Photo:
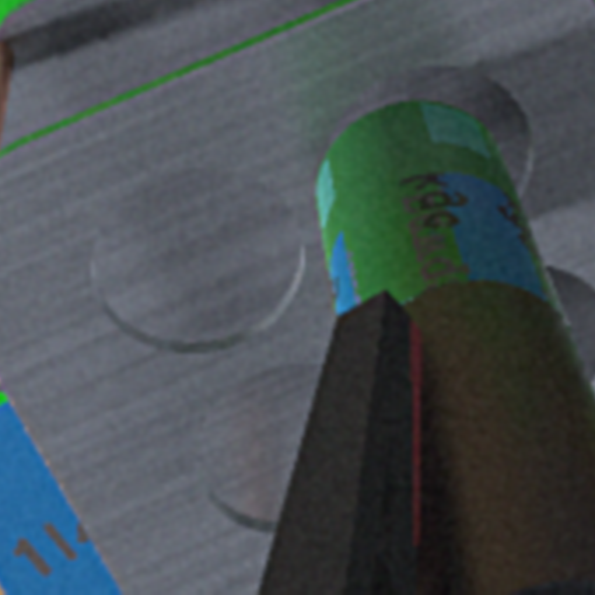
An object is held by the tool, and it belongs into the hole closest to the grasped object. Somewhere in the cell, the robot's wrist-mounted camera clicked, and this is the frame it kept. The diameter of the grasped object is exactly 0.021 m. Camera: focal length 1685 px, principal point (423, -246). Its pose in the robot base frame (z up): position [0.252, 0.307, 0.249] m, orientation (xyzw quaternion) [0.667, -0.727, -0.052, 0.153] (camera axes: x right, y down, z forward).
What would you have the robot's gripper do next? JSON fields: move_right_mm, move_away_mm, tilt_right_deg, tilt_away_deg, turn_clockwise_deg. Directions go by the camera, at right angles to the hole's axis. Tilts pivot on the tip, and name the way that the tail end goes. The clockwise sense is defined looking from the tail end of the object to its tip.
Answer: {"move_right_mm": 2.8, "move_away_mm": -0.9, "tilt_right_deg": 0, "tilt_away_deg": 0, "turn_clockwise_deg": 0}

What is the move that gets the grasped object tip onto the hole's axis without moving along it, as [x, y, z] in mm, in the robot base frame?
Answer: [1.4, -2.6, 0.0]

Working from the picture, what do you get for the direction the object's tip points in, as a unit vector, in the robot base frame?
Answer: [0.00, 0.00, -1.00]
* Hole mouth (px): (430, 160)
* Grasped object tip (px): (411, 185)
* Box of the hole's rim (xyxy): [325, 65, 533, 253]
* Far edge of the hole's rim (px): (455, 247)
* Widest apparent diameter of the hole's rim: 211 px
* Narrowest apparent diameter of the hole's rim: 183 px
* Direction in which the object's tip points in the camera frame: [-0.15, -0.28, 0.95]
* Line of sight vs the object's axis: 32°
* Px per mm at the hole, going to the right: 9.1
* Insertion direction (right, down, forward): [-0.15, -0.28, 0.95]
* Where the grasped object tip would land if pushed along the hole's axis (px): (408, 175)
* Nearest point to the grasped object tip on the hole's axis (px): (433, 170)
